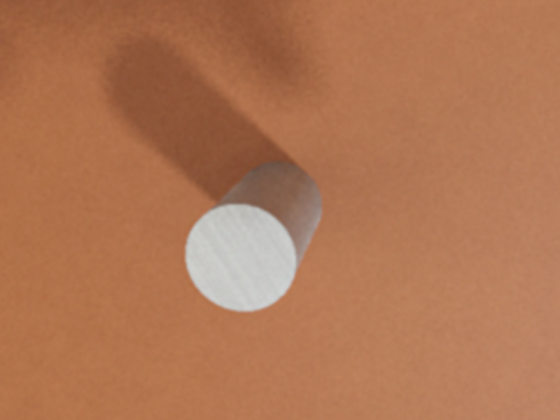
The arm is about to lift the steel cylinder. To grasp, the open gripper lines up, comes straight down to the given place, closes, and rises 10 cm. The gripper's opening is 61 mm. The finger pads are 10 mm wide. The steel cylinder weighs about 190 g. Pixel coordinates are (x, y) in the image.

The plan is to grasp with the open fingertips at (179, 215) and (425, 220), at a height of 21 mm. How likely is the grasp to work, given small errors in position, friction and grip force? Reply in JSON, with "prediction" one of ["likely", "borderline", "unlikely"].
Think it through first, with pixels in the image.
Way in: clear.
The fingers overlap it by 36 mm from their tips.
Width at the pads: 22 mm
Once gripped, the pads press on it head-on.
Weight: about 190 g
Center of mass: (262, 228), 1 mm horizontally from the middle of where it's gripped
The pads can hold that.
Answer: {"prediction": "likely"}
